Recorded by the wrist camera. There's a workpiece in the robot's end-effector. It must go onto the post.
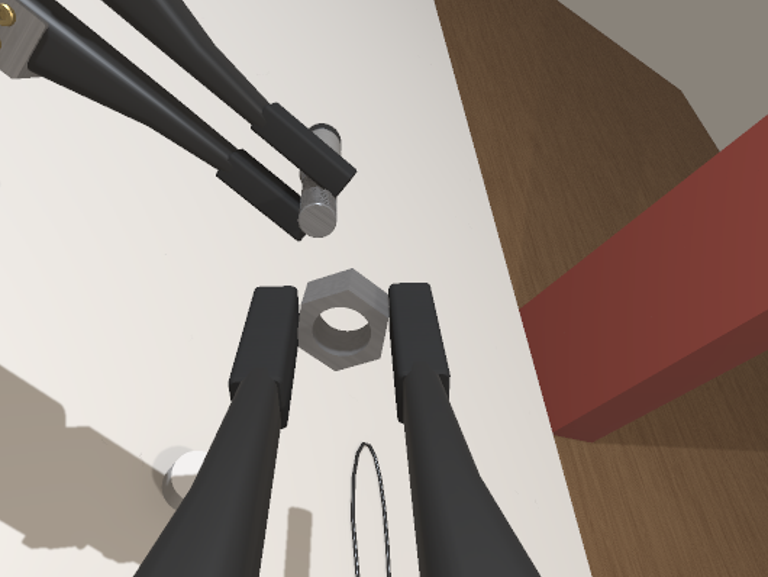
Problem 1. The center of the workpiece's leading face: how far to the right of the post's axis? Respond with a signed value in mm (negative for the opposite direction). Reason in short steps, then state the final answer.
Leading end at (346, 308), post at (317, 221)
Gap along the axis ≈ 41.8 mm
Pushed straight on, it lands at (343, 223)
Its miss has a component of 26.1 px to the right
Scale that way ≈ 3.96 px/mm
Offset = 26.1 / 3.96 = 6.6 mm
=> 6.6

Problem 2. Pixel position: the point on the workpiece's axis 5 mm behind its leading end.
(343, 321)

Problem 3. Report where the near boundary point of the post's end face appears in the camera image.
(317, 203)

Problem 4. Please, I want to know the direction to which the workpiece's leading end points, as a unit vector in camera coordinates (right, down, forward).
[0.00, -0.50, 0.87]

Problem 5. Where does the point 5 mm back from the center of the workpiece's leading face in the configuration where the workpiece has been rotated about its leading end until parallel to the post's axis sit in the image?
(346, 321)

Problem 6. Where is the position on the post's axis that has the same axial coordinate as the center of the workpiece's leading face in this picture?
(312, 306)
